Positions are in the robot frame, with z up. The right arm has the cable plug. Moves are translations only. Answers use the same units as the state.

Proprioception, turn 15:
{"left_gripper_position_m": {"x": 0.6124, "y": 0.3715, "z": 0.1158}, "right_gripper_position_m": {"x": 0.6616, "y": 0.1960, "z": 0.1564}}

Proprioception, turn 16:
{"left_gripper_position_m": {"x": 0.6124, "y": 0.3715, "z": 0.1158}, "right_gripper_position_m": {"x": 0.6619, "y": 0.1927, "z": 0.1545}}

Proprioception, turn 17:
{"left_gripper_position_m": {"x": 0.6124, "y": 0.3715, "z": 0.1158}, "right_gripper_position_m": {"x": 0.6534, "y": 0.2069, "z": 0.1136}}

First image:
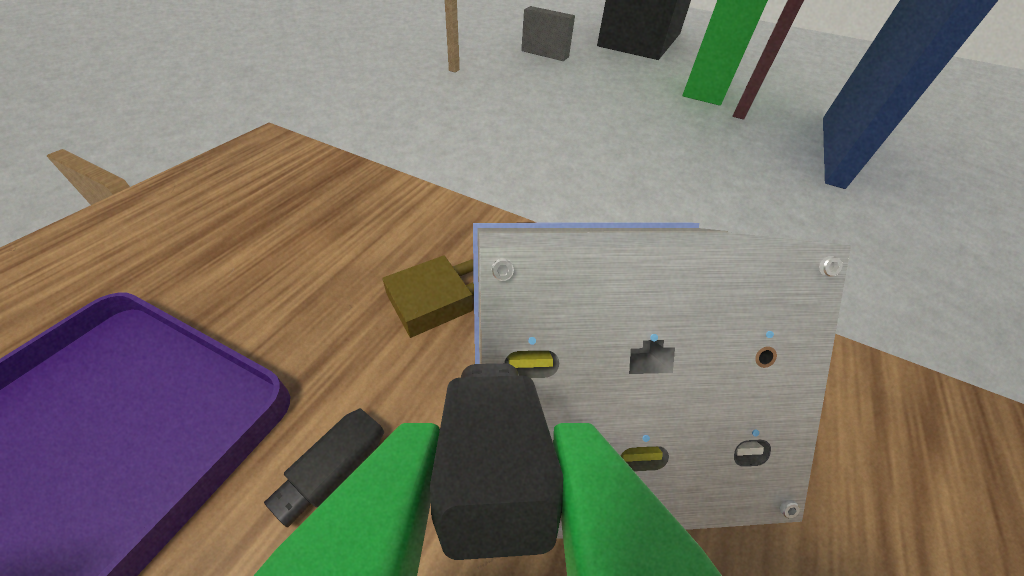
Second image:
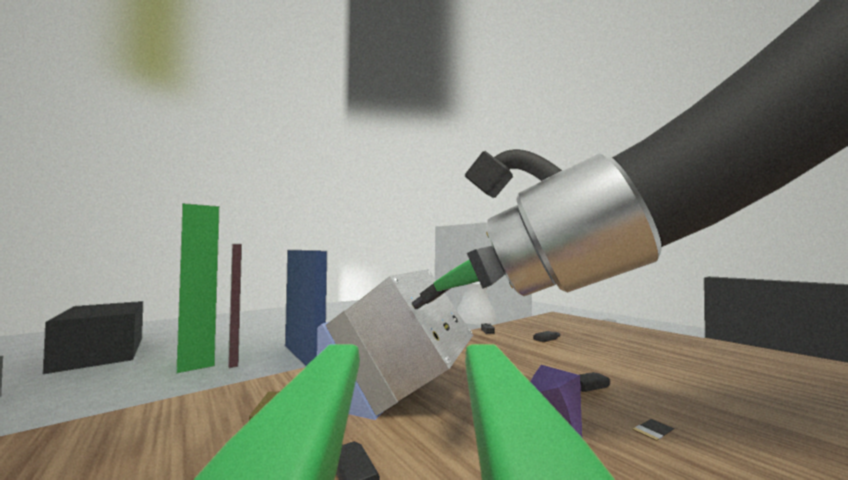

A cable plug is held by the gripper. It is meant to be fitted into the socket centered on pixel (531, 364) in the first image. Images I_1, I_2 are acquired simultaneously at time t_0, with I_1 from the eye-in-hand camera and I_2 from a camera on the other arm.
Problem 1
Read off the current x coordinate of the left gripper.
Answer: 0.6124
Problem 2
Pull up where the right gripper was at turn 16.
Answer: {"x": 0.6619, "y": 0.1927, "z": 0.1545}
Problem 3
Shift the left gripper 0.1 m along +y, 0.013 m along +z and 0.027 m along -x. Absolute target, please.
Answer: {"x": 0.5854, "y": 0.4715, "z": 0.1288}
